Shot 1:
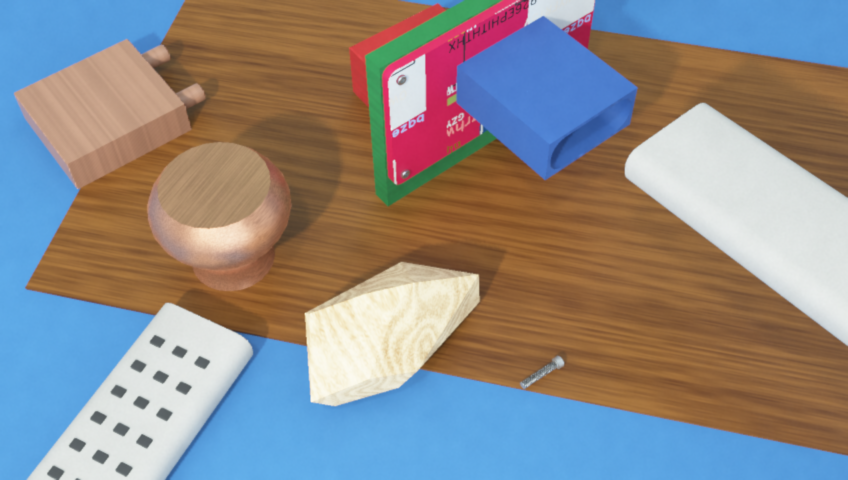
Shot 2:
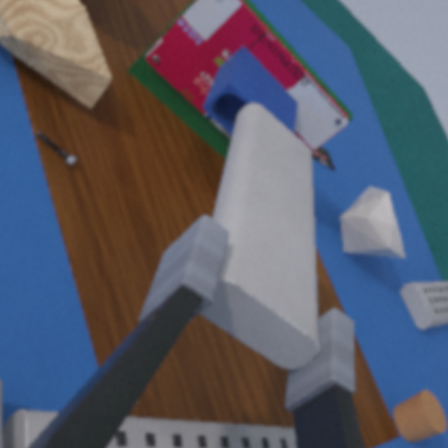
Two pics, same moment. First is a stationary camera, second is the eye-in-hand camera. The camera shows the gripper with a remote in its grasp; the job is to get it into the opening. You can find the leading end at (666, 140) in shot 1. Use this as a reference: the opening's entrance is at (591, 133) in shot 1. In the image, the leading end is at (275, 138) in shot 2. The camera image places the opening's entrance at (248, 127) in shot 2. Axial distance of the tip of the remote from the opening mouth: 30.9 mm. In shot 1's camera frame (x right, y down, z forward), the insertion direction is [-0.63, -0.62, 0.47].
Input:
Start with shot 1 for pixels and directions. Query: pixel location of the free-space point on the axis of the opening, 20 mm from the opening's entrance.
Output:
(628, 164)
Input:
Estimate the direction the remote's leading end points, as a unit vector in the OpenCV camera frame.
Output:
[-0.60, -0.57, 0.56]
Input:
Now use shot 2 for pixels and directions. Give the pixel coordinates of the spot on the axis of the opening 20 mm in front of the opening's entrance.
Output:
(243, 145)
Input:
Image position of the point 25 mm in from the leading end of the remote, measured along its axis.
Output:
(273, 161)
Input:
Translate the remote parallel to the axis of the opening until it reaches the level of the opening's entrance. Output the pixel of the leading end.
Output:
(280, 109)
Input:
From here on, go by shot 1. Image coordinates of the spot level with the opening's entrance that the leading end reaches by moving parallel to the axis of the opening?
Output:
(605, 92)
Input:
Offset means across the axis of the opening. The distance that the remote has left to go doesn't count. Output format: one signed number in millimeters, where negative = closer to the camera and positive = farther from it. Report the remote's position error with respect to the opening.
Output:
-13.5
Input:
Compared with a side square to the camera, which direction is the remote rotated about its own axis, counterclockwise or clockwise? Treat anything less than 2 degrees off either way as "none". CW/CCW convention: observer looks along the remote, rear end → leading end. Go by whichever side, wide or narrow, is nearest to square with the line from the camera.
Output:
Clockwise
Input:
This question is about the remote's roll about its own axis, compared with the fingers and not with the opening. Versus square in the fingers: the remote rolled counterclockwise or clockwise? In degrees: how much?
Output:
1 degree clockwise
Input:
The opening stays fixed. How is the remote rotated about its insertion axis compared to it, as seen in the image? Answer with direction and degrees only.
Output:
counterclockwise 4 degrees
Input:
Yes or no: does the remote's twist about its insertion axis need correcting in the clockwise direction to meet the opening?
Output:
Yes
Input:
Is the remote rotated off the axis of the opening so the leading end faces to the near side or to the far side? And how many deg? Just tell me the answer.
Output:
5 degrees to the far side
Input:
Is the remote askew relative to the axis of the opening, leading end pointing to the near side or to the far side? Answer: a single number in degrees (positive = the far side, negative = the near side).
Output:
+5
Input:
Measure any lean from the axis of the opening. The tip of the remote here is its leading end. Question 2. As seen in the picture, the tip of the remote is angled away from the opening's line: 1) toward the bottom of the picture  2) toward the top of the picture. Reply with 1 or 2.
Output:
1
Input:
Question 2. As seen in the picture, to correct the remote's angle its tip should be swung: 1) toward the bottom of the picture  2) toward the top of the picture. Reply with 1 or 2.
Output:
2
